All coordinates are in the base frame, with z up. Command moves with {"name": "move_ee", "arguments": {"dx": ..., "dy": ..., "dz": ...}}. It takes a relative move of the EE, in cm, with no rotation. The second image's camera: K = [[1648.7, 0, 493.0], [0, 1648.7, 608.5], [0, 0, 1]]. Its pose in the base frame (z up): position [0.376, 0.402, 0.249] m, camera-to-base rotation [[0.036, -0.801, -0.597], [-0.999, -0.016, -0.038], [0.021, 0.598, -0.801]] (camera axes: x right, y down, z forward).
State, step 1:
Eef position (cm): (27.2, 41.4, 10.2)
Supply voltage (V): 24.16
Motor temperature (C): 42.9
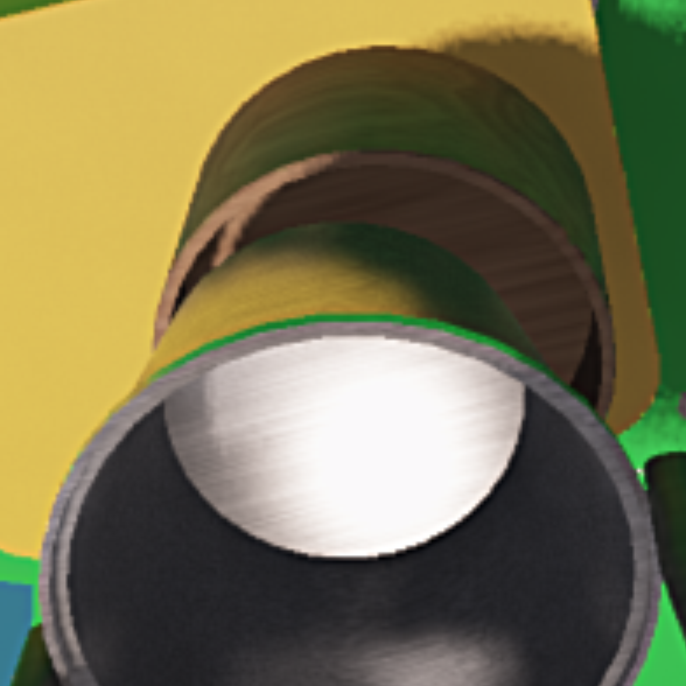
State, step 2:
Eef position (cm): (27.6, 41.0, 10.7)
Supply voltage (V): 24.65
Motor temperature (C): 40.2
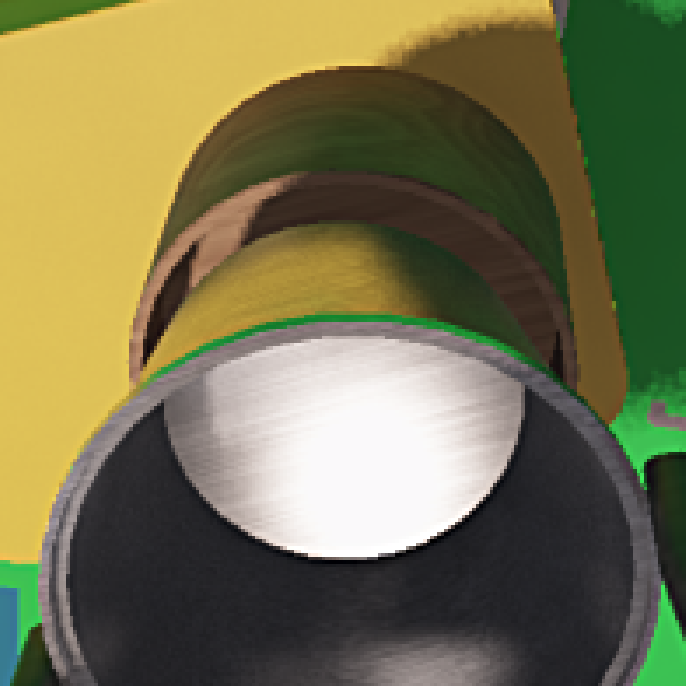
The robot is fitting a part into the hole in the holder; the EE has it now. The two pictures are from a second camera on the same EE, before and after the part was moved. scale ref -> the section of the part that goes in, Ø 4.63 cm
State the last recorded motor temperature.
40.2 C

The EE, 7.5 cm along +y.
{"name": "move_ee", "arguments": {"dx": 0.0, "dy": 7.5, "dz": 0.0}}

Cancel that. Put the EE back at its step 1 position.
{"name": "move_ee", "arguments": {"dx": -0.4, "dy": 0.4, "dz": -0.5}}
